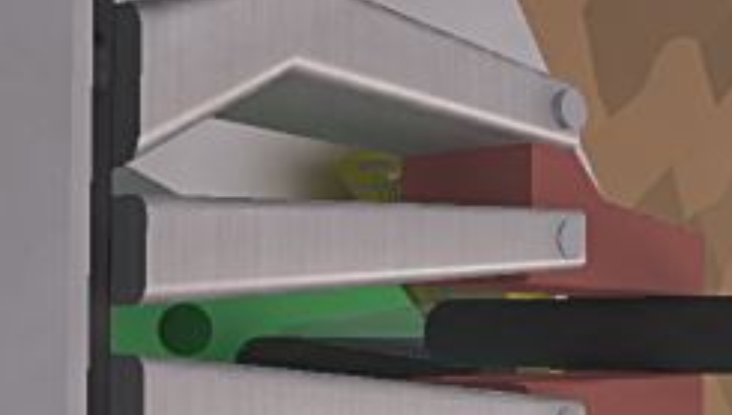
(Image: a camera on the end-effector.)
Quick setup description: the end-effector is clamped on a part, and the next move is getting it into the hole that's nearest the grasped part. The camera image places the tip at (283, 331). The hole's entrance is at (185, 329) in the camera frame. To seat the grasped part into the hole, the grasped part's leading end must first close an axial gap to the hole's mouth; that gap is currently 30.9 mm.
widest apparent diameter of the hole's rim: 55 px
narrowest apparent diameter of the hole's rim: 54 px
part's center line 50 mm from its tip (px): (482, 332)
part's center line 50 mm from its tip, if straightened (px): (480, 332)
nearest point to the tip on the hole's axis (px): (283, 330)
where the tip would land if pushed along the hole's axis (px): (184, 330)
